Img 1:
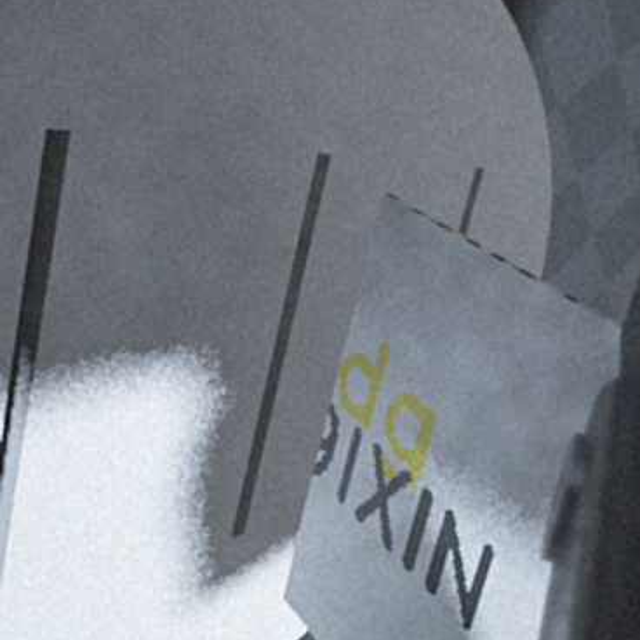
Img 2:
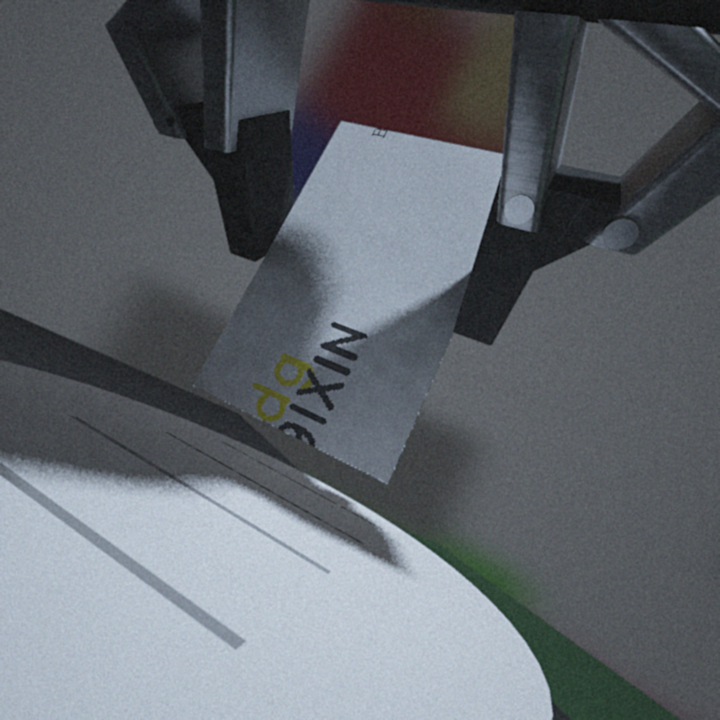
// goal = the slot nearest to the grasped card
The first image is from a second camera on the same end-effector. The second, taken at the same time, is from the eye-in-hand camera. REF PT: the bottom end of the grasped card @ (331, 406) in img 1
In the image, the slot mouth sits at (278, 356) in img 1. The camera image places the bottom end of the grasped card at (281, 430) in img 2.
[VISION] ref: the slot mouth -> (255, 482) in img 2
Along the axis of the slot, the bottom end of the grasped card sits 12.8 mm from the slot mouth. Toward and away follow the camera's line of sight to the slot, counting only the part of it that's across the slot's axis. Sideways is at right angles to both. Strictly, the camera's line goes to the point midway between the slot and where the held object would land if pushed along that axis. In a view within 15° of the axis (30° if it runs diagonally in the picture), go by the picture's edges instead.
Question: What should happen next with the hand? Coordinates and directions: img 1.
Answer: It's lined up and straight, so guide it straight in.
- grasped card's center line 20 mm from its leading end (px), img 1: (439, 504)
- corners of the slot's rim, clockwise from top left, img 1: (317, 157), (330, 158), (244, 530), (231, 535)
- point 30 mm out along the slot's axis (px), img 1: (424, 488)
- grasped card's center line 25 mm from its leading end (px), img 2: (329, 335)
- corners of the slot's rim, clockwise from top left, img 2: (165, 432), (170, 433), (362, 542), (360, 543)
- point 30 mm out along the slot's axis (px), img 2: (315, 364)
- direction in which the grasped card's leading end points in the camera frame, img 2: [-0.43, 0.89, -0.19]
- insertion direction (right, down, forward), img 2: [-0.42, 0.89, -0.18]
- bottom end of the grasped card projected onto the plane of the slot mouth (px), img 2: (255, 482)
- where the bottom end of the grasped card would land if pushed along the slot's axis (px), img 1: (276, 356)
